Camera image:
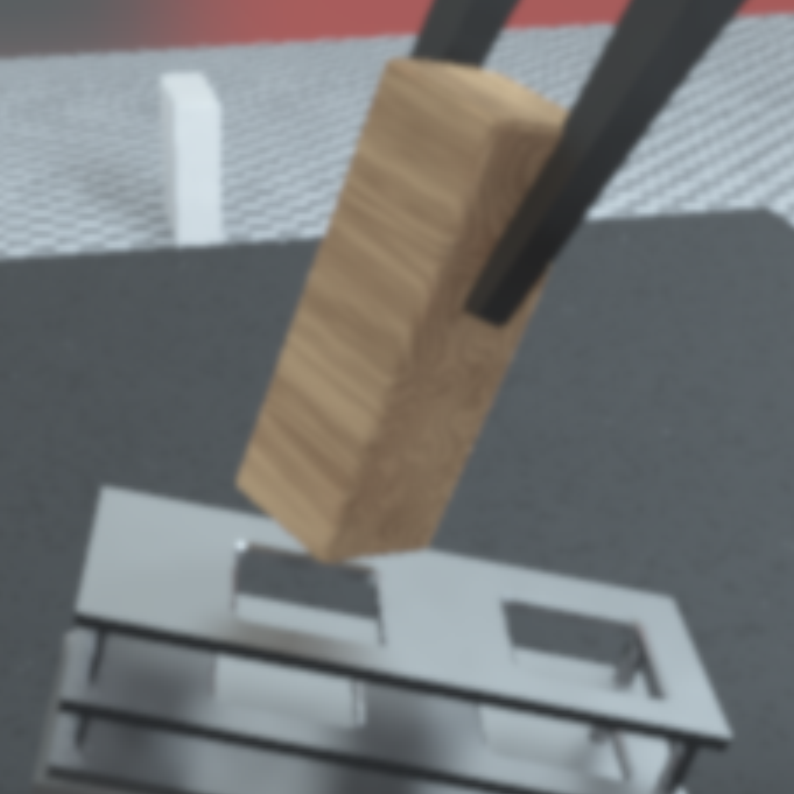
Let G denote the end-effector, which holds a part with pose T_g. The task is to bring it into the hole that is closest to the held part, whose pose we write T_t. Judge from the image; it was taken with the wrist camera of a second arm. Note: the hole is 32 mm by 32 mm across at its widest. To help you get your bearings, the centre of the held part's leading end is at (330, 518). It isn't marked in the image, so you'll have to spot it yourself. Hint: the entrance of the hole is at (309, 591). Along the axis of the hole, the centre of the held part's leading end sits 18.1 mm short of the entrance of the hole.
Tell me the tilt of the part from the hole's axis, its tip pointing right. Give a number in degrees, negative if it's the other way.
-6

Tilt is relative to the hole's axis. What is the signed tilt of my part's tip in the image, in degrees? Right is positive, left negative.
-6°

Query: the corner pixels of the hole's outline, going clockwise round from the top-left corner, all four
(239, 542), (377, 569), (386, 645), (235, 616)

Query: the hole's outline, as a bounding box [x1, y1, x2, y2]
[235, 542, 386, 645]

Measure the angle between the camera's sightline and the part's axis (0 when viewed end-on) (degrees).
64°

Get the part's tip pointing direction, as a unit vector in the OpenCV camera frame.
[-0.28, 0.80, 0.53]

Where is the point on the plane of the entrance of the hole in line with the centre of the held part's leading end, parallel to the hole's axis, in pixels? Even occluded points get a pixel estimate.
(309, 591)
